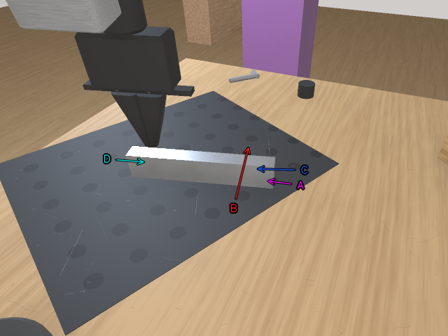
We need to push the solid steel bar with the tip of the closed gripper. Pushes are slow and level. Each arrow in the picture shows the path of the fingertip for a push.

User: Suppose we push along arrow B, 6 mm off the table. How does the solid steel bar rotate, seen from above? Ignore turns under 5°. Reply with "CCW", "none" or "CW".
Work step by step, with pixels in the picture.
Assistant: The push goes from [235, 198] to [248, 148].
In the picture, it goes mostly up.
The center of mass is at [202, 167]. Projected to the push's height, it's at [202, 173].
The push's line passes right of the center of mass.
Pushing up, right of the center of mass, turns it counterclockwise.
Answer: CCW
